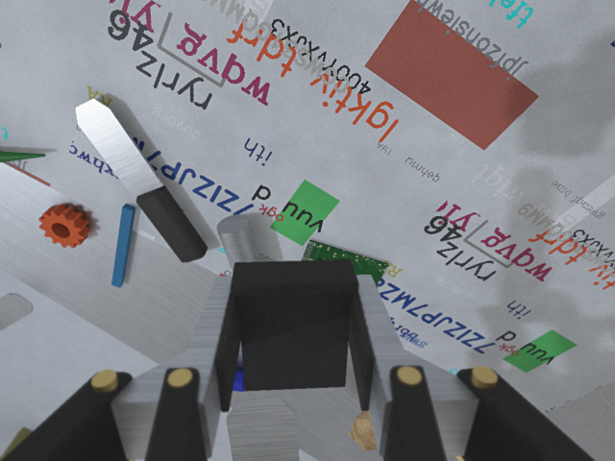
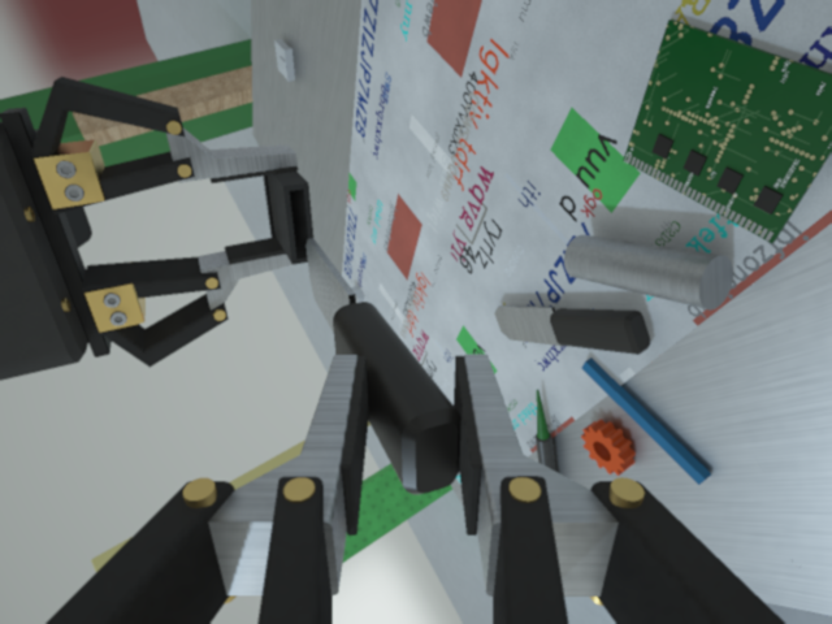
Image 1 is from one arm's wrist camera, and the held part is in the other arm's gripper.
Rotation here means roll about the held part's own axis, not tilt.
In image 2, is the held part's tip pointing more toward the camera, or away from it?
away
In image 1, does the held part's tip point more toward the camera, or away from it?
toward
